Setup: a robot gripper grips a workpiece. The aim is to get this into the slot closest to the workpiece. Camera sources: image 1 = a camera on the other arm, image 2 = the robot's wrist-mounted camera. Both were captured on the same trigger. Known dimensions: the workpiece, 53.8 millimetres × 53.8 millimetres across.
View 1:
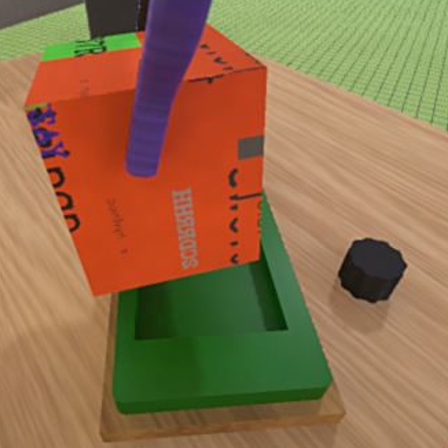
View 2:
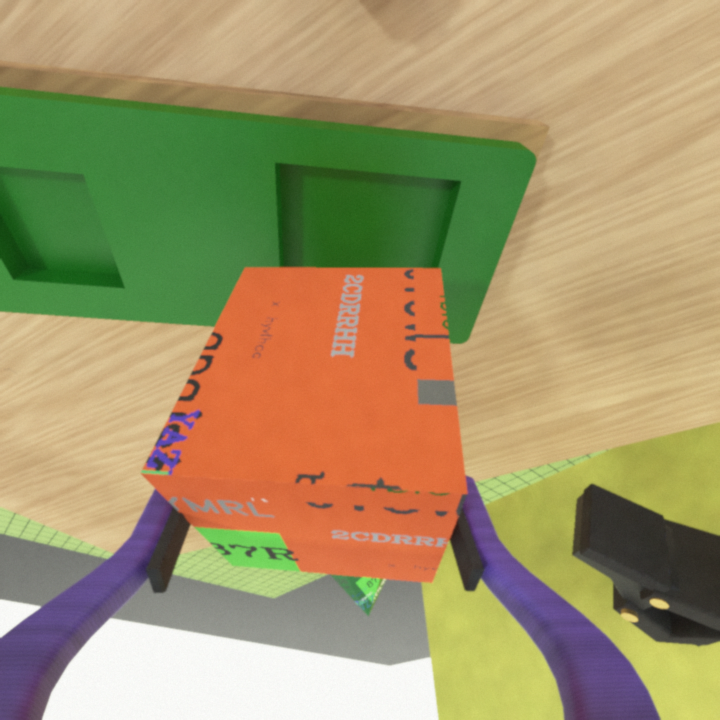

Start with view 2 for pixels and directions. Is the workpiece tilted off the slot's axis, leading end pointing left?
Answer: No
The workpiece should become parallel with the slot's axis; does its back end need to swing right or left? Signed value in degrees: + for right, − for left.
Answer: 5
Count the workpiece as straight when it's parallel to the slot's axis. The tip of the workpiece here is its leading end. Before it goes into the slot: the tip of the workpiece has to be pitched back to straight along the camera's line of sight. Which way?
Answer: Away from the lens
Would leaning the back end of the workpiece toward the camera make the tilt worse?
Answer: No
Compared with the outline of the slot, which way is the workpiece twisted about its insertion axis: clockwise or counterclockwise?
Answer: It's twisted counterclockwise.
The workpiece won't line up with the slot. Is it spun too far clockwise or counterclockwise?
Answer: It's spun 8° too far counterclockwise.
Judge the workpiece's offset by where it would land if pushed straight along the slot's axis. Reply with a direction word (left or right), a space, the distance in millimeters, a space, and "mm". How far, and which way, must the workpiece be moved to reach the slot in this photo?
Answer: right 5 mm
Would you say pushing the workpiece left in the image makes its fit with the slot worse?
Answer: Yes
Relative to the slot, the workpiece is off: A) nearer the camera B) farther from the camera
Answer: B
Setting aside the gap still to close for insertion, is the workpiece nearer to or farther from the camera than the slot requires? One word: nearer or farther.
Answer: farther
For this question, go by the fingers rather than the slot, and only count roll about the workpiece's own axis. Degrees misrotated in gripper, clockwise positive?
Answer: -8°
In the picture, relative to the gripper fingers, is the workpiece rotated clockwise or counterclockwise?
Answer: It's rotated counterclockwise.
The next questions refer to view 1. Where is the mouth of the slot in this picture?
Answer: (203, 272)
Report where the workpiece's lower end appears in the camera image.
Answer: (164, 225)
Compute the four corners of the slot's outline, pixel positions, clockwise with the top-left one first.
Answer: (137, 228), (255, 222), (288, 330), (134, 340)
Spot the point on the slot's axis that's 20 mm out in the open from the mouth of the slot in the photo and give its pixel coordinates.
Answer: (205, 240)
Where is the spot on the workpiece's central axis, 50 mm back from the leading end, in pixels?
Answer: (143, 97)
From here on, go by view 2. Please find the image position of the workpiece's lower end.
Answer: (346, 339)
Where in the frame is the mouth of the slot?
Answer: (360, 258)
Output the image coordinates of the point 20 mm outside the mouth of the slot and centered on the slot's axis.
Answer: (361, 289)
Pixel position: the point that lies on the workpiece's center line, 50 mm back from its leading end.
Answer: (325, 485)
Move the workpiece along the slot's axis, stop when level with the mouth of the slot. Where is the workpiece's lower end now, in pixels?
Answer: (347, 295)
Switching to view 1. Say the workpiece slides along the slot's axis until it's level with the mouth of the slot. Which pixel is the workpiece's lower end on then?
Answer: (166, 269)
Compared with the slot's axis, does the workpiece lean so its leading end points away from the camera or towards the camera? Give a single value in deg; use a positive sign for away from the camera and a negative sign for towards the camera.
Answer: -4
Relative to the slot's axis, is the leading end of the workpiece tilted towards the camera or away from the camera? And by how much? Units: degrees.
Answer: Towards, 4°
